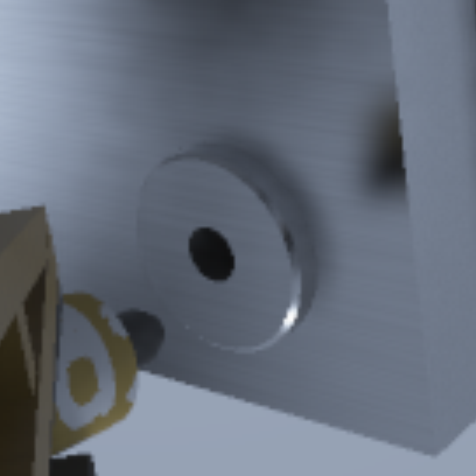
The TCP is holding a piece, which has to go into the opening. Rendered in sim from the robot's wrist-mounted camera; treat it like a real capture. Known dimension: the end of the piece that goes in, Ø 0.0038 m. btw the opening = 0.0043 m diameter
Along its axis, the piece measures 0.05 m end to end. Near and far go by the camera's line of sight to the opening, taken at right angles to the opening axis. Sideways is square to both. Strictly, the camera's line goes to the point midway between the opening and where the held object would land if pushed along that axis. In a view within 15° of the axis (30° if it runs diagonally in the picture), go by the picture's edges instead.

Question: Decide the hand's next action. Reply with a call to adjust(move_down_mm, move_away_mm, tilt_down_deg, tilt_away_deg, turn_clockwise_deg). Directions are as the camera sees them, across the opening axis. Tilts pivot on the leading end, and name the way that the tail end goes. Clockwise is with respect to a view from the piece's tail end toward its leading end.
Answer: adjust(-2.2, 2.9, 6, 4, 0)
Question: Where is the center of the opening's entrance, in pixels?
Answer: [211, 254]
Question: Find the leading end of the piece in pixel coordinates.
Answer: [151, 330]
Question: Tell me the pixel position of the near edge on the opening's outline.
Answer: [228, 243]
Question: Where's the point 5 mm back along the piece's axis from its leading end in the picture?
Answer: [101, 353]
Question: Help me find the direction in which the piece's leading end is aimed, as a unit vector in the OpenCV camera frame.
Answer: [0.66, -0.07, 0.75]
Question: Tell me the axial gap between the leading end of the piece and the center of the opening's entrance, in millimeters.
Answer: 11.2
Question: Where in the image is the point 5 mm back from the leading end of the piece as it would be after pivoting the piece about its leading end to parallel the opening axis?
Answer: [102, 362]
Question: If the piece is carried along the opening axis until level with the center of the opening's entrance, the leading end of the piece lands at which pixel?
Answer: [251, 265]
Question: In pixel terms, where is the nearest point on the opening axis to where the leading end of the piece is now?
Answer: [111, 316]
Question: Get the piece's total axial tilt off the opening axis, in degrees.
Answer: 7
